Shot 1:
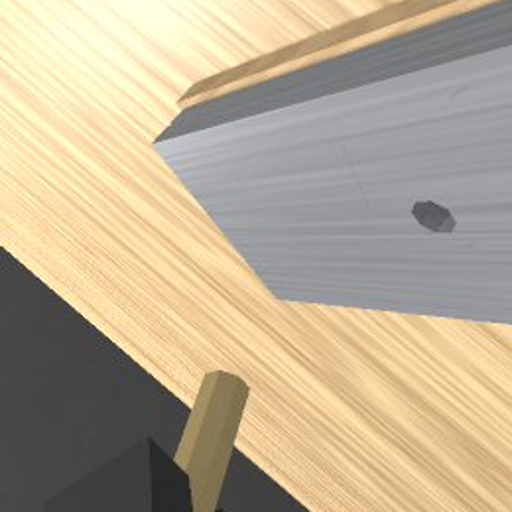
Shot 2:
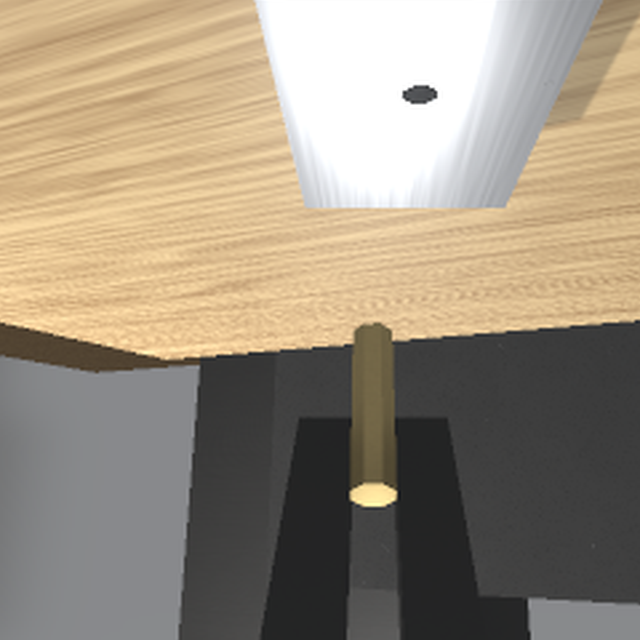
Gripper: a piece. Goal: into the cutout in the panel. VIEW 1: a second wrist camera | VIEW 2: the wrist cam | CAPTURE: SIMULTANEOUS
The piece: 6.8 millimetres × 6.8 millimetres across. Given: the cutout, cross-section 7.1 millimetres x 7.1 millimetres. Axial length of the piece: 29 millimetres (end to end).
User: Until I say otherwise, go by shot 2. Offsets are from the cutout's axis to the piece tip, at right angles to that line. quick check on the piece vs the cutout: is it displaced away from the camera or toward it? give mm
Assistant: away from the camera, 5 mm

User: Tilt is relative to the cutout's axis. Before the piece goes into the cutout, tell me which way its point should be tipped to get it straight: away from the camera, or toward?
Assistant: Toward

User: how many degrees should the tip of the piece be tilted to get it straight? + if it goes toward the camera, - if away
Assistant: +27°

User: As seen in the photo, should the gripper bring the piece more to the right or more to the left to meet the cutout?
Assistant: It should bring it more to the right.

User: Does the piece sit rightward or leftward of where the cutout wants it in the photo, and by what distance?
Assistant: Leftward, 9 mm

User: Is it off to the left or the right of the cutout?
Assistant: left
